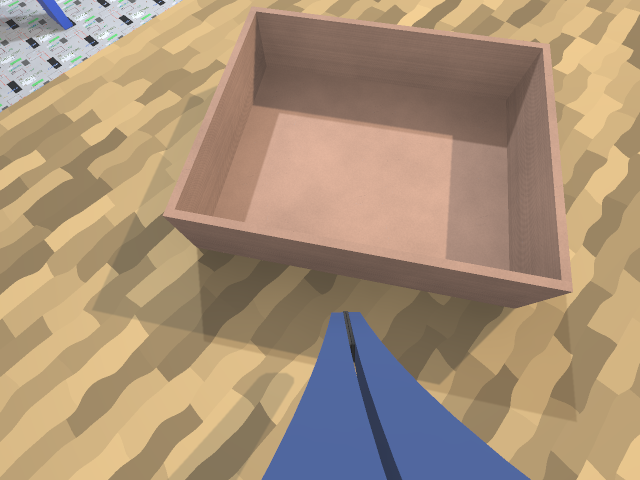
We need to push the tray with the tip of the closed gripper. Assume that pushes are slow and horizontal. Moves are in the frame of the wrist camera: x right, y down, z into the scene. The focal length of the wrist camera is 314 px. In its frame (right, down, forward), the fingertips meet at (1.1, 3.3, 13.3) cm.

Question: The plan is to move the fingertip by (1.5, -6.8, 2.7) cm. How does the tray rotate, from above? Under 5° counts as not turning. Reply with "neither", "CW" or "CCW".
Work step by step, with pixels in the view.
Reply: The push goes from (345, 318) to (370, 171).
In the view, it goes mostly up.
The center of mass is at (371, 154). Projected to the push's height, it's at (374, 138).
The push's line passes through the center of mass.
Pushing up, through the center of mass, slides it with almost no turn.
Answer: neither
